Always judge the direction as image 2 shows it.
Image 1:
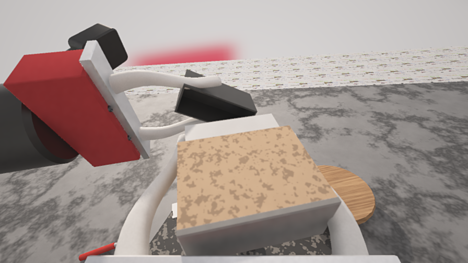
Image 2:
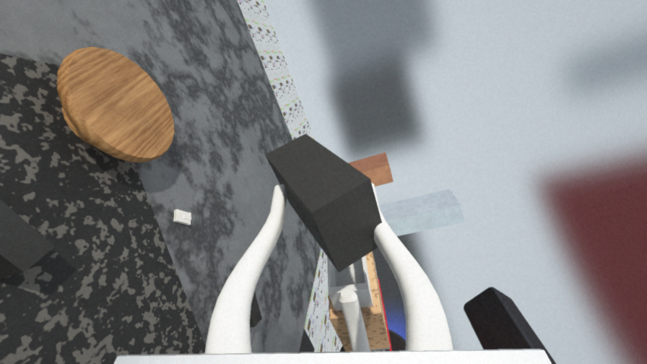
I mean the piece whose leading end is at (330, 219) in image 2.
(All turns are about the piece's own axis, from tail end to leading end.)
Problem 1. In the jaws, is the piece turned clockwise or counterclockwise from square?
Counterclockwise
